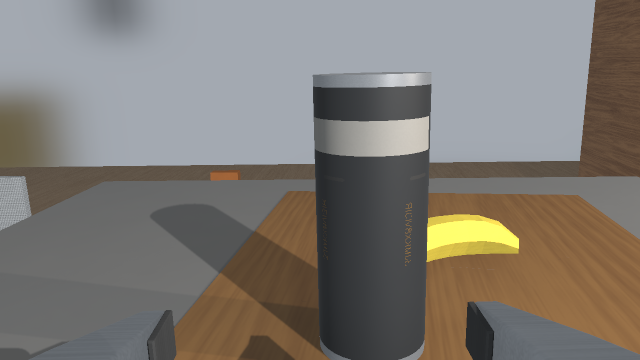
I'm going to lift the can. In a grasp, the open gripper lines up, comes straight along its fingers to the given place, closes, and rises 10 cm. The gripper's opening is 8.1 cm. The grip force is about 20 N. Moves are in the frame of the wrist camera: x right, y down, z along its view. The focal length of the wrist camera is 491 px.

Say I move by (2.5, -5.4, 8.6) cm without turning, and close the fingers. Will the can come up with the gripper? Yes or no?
Yes

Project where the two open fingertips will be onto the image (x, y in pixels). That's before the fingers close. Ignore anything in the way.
(286, 154) and (465, 149)

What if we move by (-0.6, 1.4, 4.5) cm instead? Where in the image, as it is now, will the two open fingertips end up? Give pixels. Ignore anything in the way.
(194, 331) and (413, 324)

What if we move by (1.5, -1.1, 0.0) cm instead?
(229, 292) and (519, 284)
